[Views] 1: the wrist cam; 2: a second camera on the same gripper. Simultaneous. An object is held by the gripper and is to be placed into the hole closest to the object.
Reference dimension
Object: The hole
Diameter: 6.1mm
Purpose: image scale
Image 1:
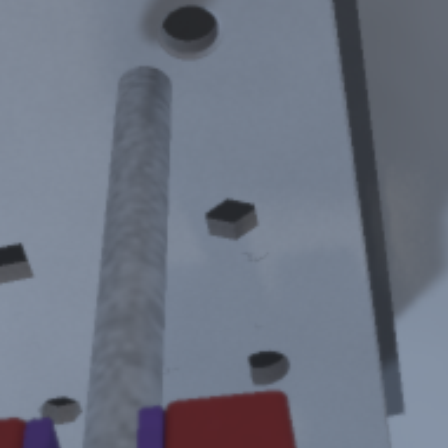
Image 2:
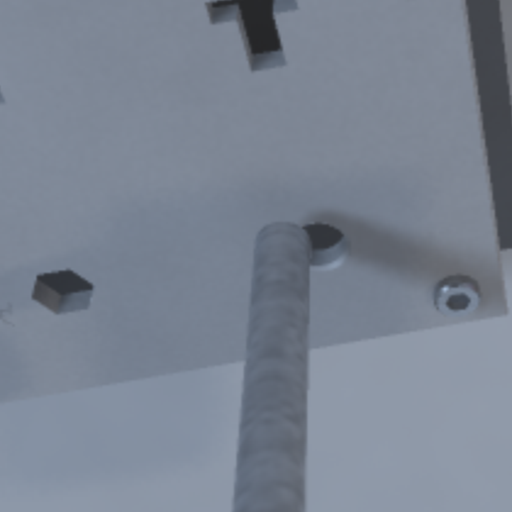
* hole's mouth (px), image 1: [190, 32]
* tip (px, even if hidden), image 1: [145, 84]
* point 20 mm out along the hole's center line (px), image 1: [203, 153]
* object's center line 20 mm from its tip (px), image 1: [136, 222]
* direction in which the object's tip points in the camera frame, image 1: [-0.09, -0.55, 0.83]
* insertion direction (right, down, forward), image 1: [-0.16, -0.53, 0.83]
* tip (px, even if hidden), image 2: [282, 240]
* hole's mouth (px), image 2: [318, 248]
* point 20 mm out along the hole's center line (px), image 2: [322, 392]
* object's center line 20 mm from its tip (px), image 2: [275, 382]
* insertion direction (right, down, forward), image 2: [-0.12, -0.61, 0.79]
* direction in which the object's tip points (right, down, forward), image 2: [-0.09, -0.55, 0.83]
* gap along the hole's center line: 4 mm
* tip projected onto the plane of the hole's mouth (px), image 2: [282, 214]
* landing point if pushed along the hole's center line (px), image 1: [144, 61]

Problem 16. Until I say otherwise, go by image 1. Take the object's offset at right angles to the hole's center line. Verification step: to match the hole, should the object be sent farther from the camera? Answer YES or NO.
NO

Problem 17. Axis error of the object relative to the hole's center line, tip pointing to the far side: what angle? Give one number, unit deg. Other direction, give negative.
-1

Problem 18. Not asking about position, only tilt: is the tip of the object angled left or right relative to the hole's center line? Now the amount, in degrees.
4° right

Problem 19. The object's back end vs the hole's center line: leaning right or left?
left

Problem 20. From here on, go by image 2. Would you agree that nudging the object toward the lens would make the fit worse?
Yes

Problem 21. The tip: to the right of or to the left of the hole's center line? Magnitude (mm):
4 mm left

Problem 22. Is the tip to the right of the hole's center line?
no

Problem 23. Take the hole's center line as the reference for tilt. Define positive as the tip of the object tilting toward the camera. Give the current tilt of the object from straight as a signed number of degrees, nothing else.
-4

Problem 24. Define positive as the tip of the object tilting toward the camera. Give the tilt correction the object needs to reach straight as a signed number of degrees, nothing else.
4
